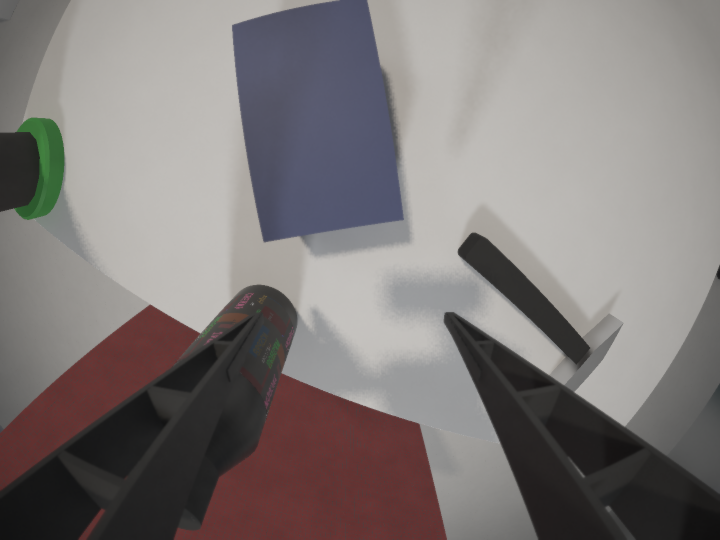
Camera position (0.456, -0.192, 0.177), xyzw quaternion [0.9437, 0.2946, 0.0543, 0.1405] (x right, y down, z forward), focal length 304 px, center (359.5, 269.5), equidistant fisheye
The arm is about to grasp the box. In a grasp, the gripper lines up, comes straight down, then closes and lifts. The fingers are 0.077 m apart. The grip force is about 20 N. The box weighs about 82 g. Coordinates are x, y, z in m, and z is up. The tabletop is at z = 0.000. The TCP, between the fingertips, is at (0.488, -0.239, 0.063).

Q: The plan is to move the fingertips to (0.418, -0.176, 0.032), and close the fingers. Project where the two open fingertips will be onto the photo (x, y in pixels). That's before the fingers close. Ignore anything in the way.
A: (230, 114) and (389, 106)

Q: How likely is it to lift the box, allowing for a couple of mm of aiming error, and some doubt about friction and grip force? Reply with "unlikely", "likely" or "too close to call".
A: likely

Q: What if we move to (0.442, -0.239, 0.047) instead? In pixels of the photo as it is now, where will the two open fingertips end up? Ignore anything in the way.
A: (195, 250) and (355, 248)

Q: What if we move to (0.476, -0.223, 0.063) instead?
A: (257, 273) and (447, 273)
